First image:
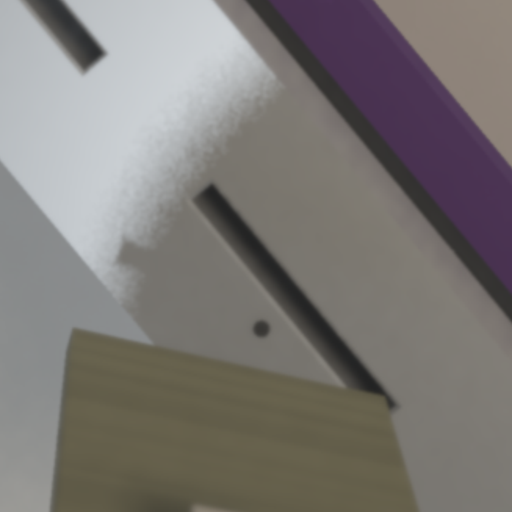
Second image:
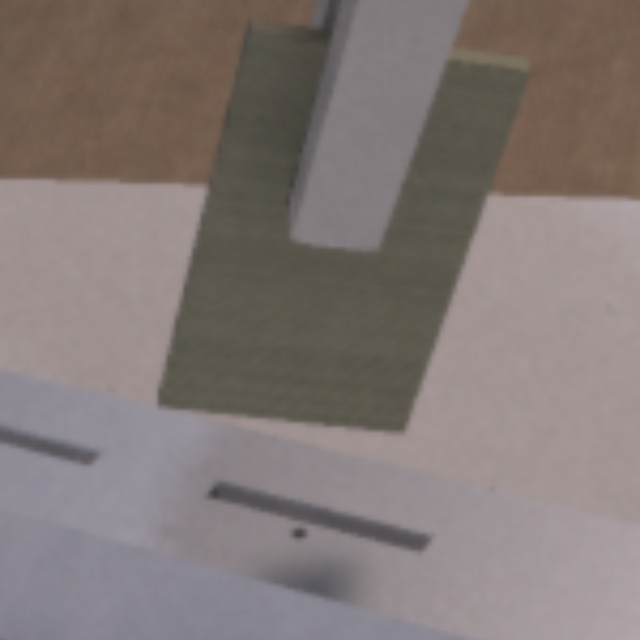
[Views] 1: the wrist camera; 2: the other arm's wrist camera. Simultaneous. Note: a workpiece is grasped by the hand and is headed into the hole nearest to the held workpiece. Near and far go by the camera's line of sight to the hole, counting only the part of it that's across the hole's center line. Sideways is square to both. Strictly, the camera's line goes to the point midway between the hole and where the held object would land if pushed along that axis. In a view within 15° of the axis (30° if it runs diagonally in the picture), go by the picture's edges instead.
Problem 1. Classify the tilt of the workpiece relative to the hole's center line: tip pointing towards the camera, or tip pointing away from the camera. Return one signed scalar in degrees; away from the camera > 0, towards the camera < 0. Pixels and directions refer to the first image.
-9
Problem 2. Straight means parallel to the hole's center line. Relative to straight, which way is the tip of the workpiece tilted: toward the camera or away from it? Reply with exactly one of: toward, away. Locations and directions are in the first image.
toward
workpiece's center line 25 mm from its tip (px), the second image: [323, 272]
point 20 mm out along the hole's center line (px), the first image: [274, 348]
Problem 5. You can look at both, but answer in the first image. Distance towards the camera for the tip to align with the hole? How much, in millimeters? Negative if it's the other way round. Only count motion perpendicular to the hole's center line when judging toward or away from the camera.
+4.6
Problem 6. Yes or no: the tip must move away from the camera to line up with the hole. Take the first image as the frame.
no
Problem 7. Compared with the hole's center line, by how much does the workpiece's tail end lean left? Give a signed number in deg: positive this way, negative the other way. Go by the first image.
-16
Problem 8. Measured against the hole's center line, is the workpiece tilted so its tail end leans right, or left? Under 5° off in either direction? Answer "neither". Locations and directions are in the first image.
right
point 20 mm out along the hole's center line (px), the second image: [307, 395]
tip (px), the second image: [281, 414]
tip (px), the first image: [228, 373]
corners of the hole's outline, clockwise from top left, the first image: [190, 200], [211, 183], [396, 406], [374, 422]
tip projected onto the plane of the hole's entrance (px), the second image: [290, 535]
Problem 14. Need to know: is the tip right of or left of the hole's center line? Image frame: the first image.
left
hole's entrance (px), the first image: [293, 303]
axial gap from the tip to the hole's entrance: 20.1 mm
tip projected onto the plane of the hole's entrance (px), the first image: [252, 325]
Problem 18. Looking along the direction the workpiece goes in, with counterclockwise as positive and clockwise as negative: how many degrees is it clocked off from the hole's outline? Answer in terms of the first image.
33°
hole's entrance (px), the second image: [315, 515]
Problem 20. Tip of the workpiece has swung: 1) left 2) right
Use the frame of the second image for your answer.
1
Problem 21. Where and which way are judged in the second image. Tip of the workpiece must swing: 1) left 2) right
2
